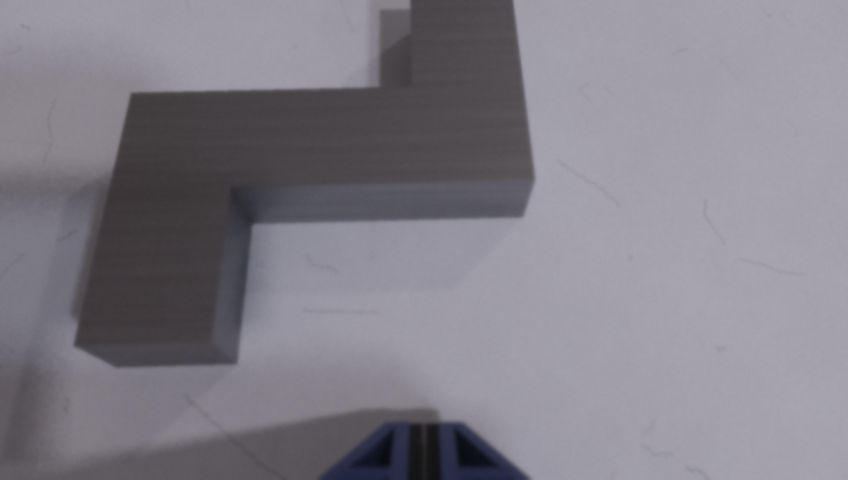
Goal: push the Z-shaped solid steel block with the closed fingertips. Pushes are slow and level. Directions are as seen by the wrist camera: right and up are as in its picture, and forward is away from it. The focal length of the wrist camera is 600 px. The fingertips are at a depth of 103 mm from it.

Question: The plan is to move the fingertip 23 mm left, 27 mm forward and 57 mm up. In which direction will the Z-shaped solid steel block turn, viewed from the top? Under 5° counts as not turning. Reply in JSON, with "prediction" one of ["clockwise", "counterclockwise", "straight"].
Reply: {"prediction": "straight"}

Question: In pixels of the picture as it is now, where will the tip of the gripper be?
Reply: (315, 134)
